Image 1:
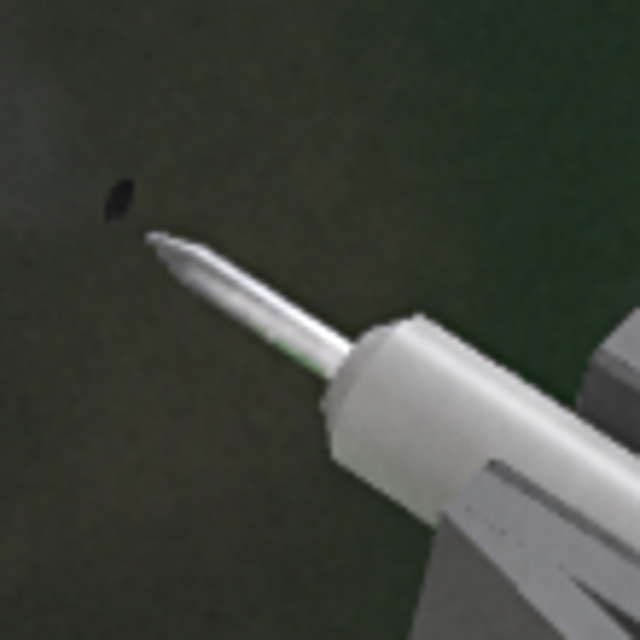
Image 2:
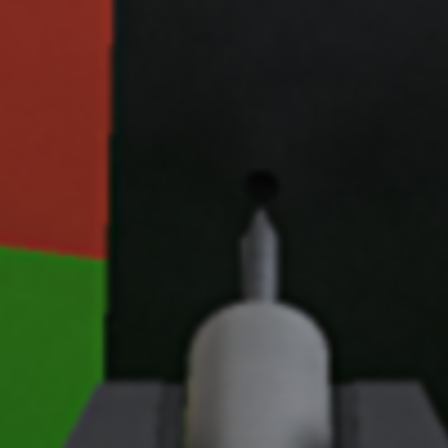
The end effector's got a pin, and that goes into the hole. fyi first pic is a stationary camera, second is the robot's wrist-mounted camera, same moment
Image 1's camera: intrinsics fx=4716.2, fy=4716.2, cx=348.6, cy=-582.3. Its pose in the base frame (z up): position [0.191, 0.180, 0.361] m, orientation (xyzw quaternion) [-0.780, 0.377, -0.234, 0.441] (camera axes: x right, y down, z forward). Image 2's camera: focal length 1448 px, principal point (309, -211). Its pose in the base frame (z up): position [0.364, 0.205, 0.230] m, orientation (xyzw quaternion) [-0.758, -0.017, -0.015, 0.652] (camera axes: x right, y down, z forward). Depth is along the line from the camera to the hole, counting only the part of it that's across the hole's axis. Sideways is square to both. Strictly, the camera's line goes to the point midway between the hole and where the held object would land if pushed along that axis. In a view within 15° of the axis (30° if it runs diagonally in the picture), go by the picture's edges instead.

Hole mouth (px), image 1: (119, 200)
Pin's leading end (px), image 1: (145, 233)
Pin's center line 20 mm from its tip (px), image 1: (415, 412)
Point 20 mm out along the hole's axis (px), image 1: (386, 343)
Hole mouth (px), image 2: (261, 185)
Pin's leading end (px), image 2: (260, 213)
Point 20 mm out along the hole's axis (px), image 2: (250, 306)
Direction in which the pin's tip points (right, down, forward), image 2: [-0.03, -0.31, 0.95]
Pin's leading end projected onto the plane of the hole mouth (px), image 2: (261, 202)
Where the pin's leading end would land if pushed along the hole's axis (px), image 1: (119, 219)

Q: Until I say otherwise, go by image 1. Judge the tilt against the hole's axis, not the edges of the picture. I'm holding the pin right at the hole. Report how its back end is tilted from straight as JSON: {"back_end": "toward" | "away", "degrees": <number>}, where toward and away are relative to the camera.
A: {"back_end": "away", "degrees": 9}

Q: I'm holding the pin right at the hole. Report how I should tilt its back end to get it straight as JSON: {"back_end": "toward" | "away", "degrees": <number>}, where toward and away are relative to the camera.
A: {"back_end": "toward", "degrees": 9}

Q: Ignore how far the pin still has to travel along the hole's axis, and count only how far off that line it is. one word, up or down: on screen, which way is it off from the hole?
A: down

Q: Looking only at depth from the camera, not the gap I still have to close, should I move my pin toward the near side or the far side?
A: Toward the near side.
